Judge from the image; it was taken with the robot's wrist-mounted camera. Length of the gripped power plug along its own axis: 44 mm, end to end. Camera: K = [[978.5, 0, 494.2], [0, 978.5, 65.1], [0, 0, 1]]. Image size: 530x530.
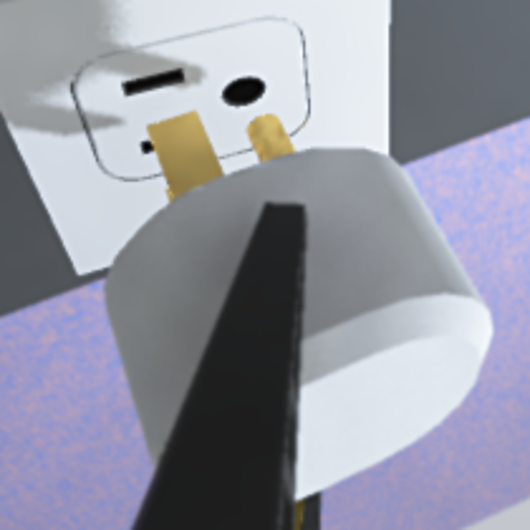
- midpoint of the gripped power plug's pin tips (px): [219, 138]
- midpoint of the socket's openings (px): [200, 102]
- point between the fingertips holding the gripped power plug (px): [297, 296]
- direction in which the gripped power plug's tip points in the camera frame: [-0.48, -0.65, 0.60]
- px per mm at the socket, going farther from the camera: 4.7
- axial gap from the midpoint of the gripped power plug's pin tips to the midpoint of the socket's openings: 7.0 mm
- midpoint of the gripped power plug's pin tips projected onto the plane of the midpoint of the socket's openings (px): [207, 99]
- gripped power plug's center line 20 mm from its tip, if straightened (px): [258, 265]

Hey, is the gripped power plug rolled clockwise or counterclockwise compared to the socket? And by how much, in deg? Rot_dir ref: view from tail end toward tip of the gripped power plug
0°

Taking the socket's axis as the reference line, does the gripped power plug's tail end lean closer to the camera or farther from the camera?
closer

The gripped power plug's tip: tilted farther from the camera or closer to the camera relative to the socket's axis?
farther
